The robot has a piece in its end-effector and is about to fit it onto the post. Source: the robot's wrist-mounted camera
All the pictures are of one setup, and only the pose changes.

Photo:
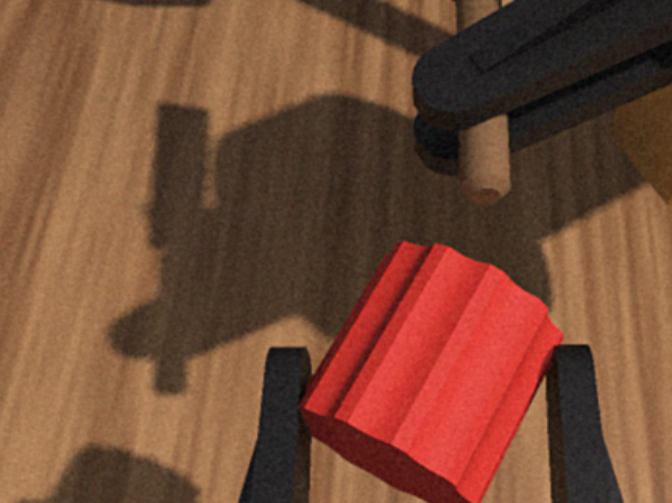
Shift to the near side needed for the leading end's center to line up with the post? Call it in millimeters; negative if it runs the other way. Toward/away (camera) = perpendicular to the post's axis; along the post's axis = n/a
-3.8
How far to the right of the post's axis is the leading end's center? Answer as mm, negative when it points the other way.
-1.9

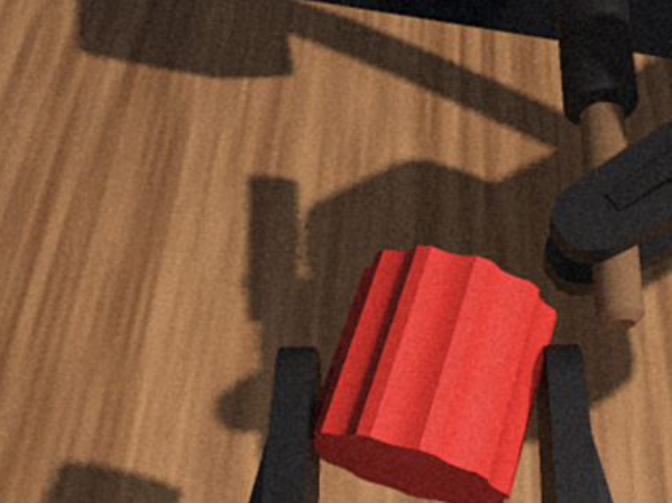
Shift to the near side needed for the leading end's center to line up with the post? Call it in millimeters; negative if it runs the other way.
-18.6
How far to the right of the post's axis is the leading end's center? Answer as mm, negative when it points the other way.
-19.1

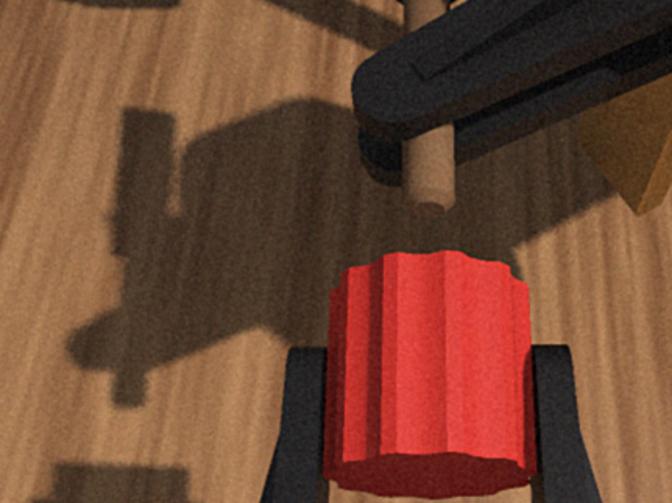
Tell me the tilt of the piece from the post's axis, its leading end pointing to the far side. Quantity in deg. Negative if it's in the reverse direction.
-0.4
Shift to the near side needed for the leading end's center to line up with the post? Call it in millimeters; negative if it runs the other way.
0.1
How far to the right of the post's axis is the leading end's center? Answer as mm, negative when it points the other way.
0.0

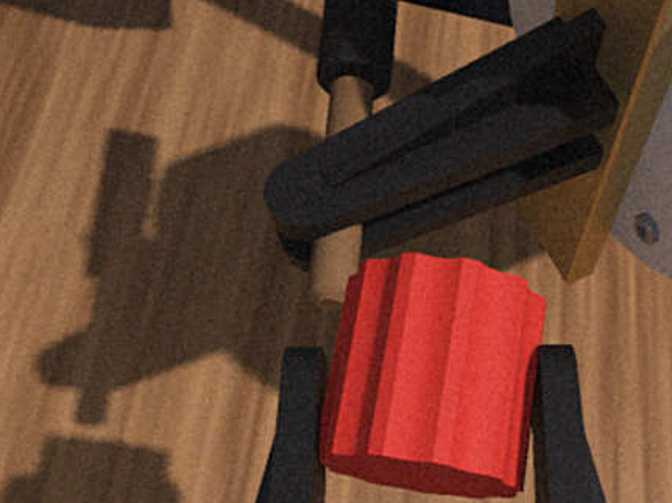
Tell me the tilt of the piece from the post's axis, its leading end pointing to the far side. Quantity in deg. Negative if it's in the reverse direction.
-3.0
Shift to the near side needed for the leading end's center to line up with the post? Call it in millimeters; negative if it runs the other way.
-14.0
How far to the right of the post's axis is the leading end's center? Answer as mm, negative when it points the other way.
13.7

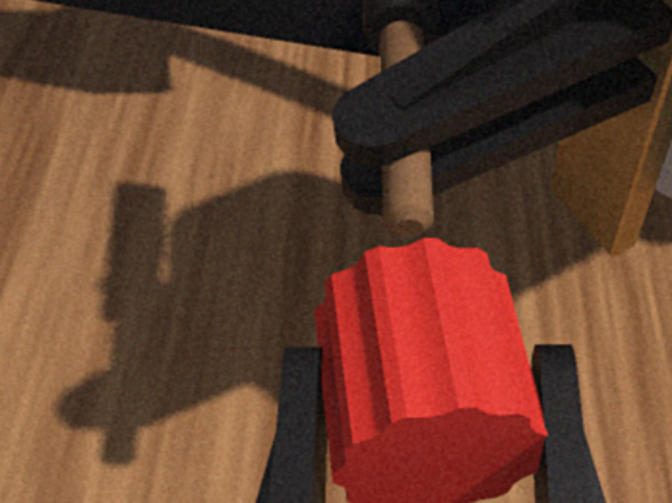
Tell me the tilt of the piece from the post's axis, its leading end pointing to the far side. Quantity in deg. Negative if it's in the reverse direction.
6.9
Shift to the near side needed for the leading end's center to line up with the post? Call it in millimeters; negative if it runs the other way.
-2.0
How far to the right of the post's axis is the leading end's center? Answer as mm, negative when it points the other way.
0.1

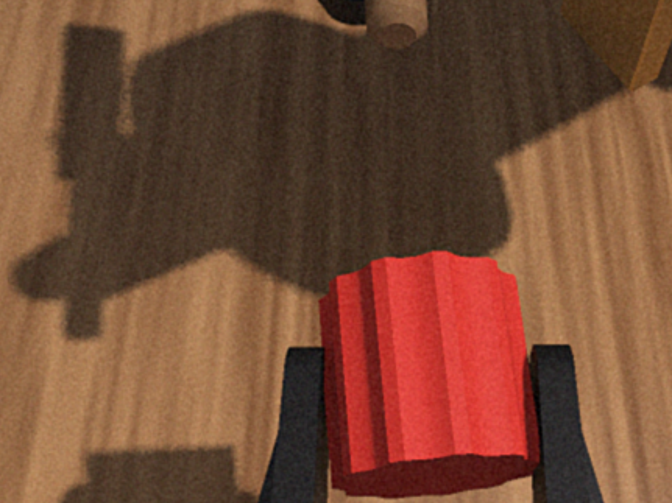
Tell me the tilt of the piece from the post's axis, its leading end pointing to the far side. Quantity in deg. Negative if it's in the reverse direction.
-1.2
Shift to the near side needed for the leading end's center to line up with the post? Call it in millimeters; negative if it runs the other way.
18.8
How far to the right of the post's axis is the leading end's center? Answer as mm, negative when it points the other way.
0.6

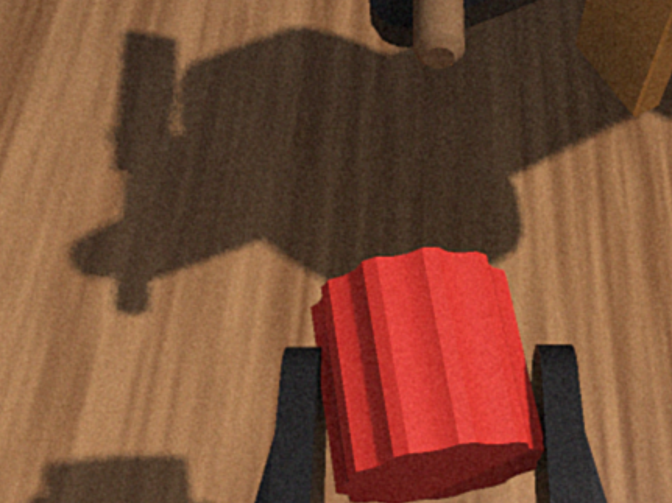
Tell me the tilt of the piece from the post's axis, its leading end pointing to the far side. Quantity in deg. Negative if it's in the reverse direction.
0.8
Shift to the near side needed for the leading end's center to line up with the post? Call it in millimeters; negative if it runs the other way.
3.9
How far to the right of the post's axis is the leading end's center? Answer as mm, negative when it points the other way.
-3.7
